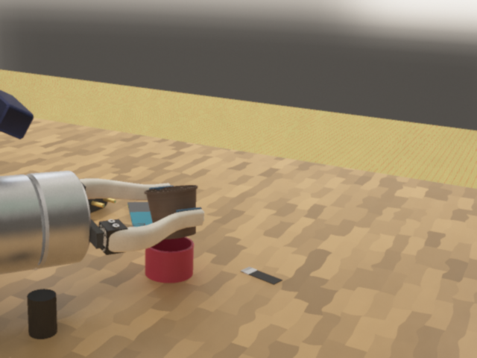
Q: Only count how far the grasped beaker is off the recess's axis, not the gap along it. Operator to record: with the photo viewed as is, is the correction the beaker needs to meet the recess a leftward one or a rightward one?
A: Leftward

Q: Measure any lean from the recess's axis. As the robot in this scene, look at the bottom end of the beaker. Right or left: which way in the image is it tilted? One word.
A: right

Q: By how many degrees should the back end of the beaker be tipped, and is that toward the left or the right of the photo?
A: 7°, toward the right.

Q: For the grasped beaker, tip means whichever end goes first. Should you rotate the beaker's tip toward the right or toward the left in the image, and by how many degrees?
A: Toward the left, 7°

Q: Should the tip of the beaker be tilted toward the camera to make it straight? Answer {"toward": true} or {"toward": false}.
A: {"toward": false}

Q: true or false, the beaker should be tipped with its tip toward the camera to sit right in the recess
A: false
